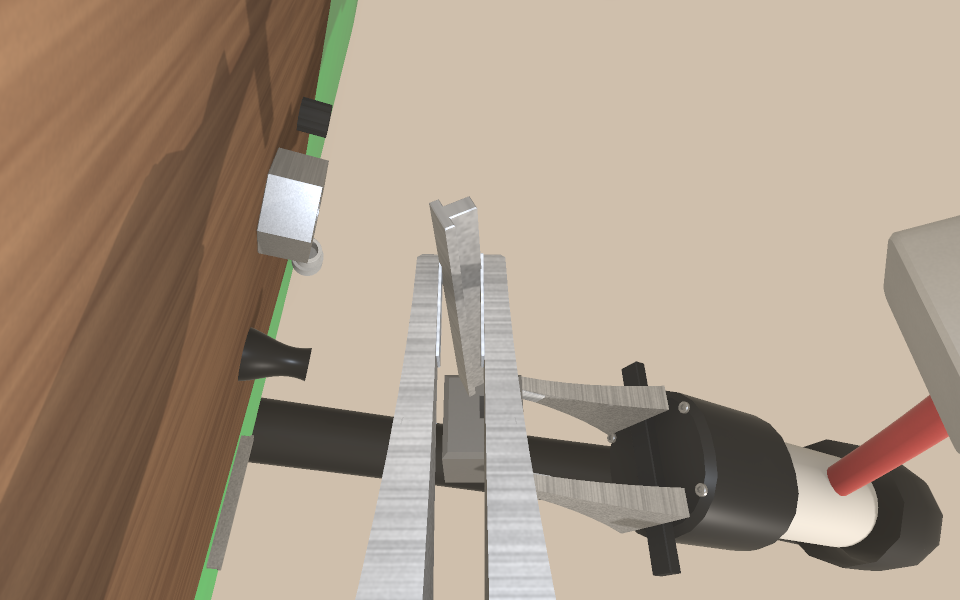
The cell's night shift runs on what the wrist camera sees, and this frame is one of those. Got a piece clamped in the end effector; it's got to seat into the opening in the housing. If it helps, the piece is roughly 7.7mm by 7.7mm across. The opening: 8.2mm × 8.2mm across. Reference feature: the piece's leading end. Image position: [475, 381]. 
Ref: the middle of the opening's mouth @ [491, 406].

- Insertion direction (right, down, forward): [-0.02, 0.54, 0.84]
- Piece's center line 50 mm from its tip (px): [464, 292]

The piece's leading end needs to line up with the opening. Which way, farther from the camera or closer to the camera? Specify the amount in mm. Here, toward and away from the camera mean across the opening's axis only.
Farther, 3.6 mm

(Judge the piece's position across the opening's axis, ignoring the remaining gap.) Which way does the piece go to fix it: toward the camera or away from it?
Away from the camera, 3.6 mm.
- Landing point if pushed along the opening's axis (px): [474, 415]

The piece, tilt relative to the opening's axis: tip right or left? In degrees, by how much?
Right, 3°

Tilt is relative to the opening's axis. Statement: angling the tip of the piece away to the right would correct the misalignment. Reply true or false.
false
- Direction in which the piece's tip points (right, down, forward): [0.04, 0.54, 0.84]
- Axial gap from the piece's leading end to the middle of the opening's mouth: 28.0 mm

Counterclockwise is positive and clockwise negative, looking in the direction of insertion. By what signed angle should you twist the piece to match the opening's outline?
-26°
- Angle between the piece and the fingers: 93°
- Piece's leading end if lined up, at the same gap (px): [494, 372]
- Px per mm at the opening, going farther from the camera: 2.7

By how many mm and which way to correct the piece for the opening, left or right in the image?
5.7 mm right

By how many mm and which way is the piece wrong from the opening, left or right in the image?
5.7 mm left
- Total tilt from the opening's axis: 3°
